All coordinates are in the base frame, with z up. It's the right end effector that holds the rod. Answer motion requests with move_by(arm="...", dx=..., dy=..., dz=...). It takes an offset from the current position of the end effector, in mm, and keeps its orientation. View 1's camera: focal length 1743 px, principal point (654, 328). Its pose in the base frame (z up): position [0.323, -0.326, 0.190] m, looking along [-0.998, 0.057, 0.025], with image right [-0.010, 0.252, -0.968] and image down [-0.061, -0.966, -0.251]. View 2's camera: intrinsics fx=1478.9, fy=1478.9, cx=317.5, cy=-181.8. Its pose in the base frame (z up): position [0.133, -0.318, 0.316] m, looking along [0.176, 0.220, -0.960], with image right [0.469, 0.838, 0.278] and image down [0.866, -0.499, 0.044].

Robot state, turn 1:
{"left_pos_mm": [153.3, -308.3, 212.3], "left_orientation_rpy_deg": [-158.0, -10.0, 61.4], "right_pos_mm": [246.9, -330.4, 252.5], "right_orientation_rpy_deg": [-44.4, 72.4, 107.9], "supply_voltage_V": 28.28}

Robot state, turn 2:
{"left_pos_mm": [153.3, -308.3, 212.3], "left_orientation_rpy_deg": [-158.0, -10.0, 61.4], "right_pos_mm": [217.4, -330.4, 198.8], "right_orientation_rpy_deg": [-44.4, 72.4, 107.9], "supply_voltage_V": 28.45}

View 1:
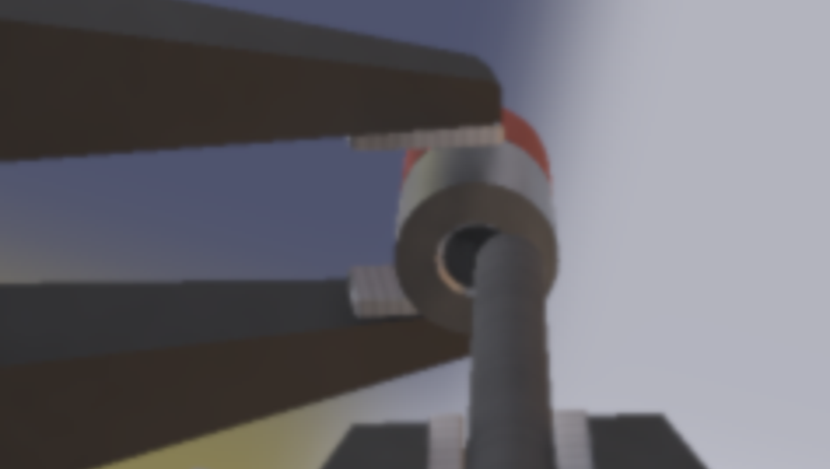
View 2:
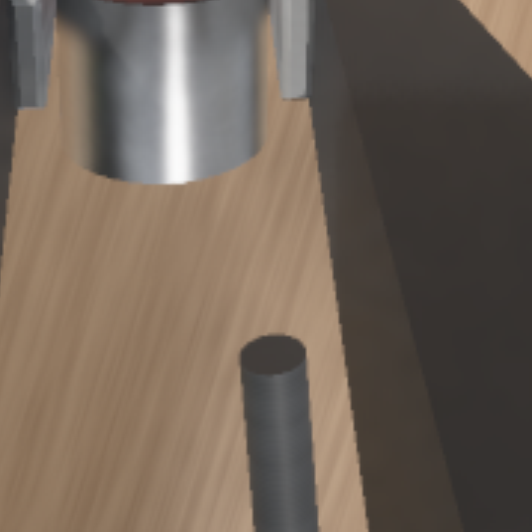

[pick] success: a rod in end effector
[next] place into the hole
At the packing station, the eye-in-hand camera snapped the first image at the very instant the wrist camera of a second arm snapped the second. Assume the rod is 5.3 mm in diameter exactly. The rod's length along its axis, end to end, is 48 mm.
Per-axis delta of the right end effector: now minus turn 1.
[-29.5, 0.0, -53.7]
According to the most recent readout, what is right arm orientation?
[-44.4, 72.4, 107.9]
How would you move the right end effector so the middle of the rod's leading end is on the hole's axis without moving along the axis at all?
move_by(arm="right", dx=-3.6, dy=-7.7, dz=1.0)
